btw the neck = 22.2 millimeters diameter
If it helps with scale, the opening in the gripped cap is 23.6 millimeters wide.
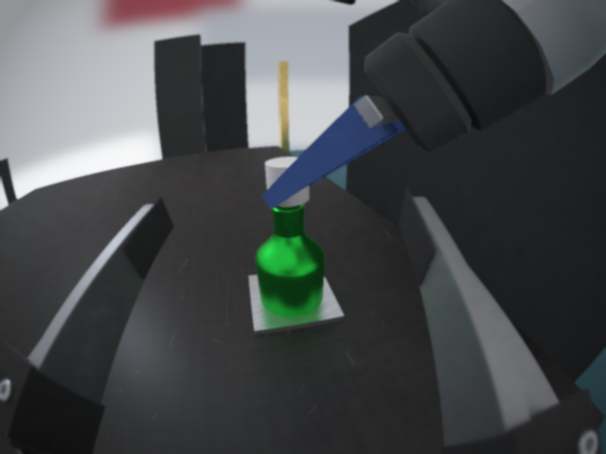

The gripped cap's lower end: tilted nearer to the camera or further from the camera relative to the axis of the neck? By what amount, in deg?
Further, 2°

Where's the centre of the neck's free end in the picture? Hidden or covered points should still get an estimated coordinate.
(288, 205)

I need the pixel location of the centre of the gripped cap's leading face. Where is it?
(288, 198)

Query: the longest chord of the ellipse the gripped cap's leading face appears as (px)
41 px

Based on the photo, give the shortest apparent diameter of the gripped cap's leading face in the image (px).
15 px

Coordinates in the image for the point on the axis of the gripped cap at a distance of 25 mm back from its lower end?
(287, 163)

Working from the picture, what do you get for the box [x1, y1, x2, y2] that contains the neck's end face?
[273, 200, 303, 211]

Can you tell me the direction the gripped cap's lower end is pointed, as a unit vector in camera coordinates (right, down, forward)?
[0.02, 0.88, 0.47]

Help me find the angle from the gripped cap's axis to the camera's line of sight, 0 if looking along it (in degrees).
68°

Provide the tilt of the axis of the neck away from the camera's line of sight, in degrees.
69°

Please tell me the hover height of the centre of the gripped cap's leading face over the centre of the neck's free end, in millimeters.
5.2 mm

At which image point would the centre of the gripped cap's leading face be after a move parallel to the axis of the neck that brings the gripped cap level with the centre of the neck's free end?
(288, 205)
